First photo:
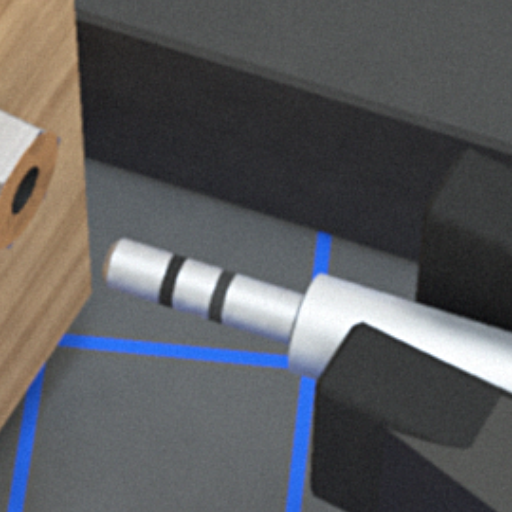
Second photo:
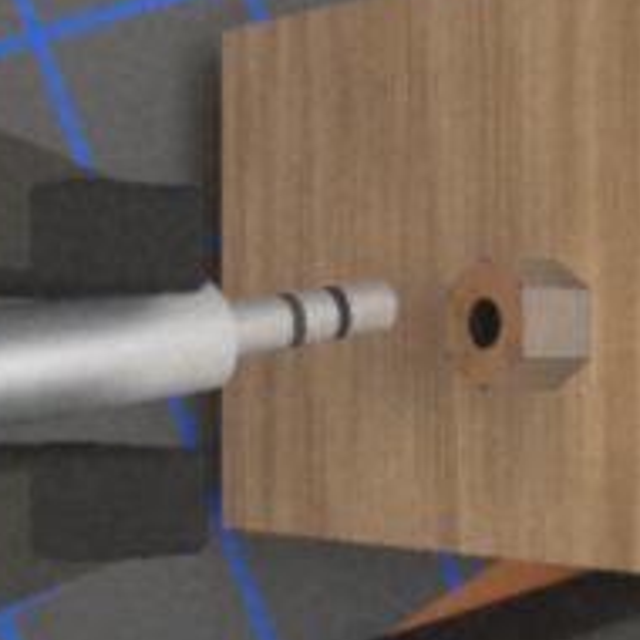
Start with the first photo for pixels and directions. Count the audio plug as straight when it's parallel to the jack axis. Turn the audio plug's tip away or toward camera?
away
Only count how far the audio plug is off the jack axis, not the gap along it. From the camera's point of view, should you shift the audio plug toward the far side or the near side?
The near side
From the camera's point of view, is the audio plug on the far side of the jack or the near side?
The far side
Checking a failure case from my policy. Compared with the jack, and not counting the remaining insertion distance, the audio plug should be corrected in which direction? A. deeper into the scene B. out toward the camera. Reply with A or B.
B
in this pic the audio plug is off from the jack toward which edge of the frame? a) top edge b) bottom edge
b
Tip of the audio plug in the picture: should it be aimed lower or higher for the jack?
higher
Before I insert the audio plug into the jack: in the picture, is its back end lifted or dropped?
Lifted
